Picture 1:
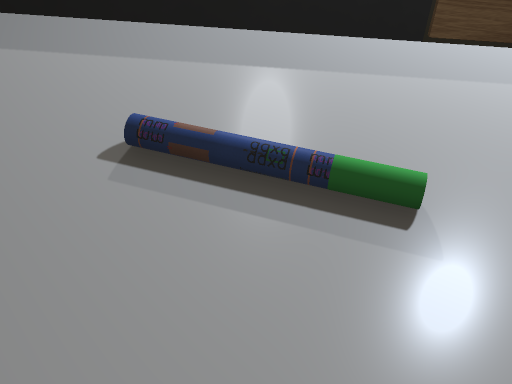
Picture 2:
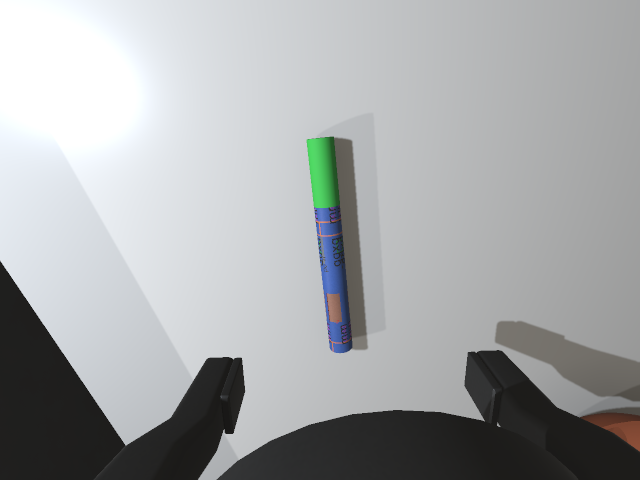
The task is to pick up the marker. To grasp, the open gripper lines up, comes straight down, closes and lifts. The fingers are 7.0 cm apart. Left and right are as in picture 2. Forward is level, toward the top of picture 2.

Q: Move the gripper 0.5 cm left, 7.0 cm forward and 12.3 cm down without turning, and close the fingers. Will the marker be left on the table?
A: No.

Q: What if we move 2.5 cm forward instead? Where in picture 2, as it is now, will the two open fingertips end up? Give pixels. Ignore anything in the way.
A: (239, 303) and (474, 297)

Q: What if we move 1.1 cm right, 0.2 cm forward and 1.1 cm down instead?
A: (281, 348) and (485, 342)
